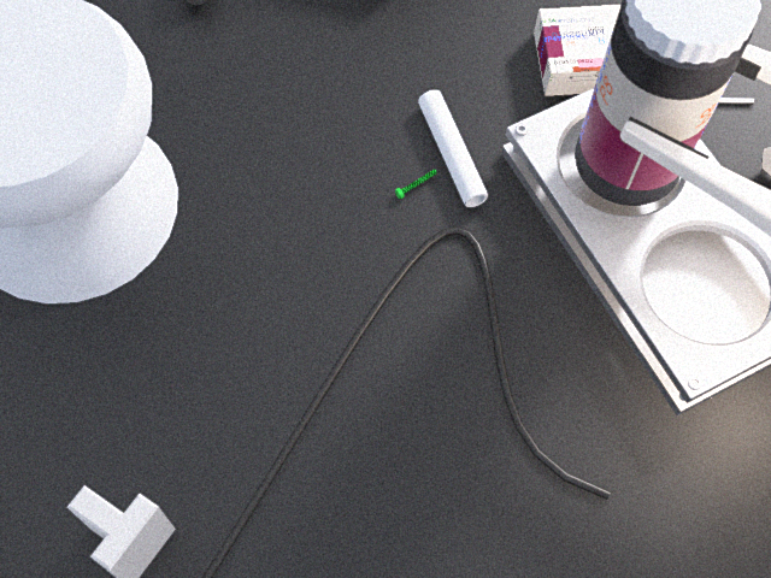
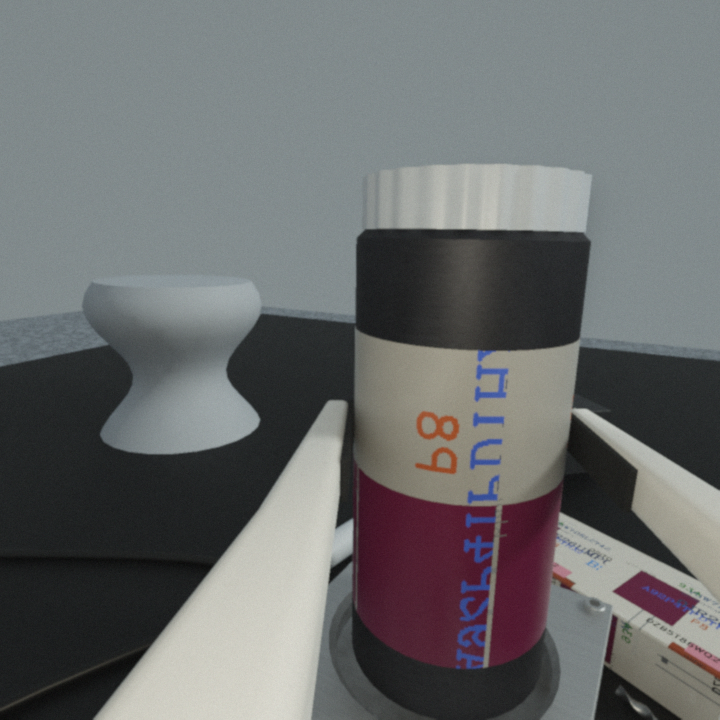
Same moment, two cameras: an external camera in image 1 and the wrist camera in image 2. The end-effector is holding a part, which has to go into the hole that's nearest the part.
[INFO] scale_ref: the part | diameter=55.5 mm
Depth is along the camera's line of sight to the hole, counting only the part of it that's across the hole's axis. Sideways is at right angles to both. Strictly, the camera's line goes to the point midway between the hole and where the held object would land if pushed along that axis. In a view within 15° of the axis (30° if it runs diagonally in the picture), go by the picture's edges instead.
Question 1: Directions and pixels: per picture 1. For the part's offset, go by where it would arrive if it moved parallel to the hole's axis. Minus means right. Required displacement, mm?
3 mm
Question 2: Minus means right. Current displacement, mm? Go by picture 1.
-3 mm
